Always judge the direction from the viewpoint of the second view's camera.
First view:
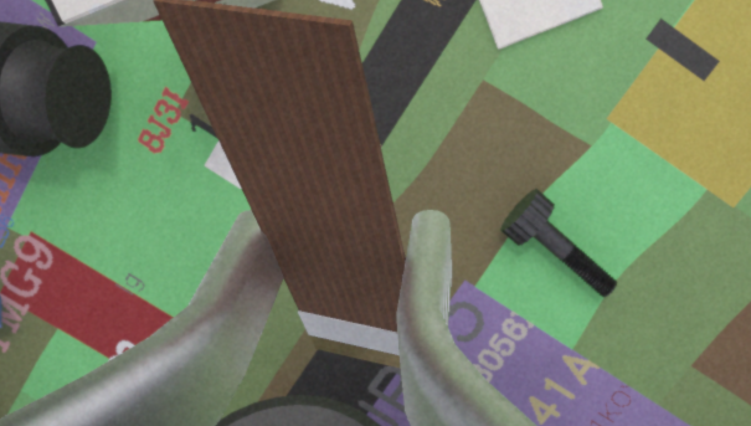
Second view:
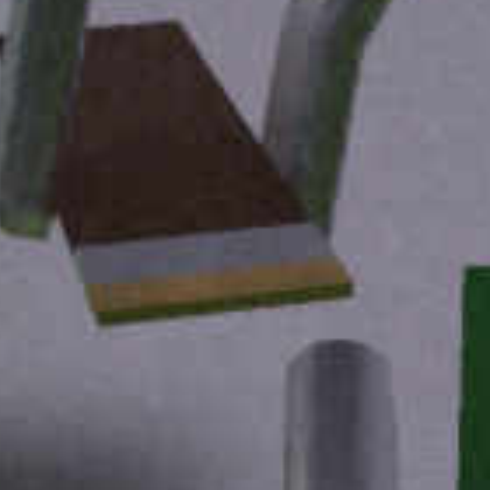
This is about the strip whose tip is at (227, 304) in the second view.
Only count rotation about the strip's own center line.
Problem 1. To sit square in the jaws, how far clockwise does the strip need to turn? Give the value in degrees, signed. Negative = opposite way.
+15
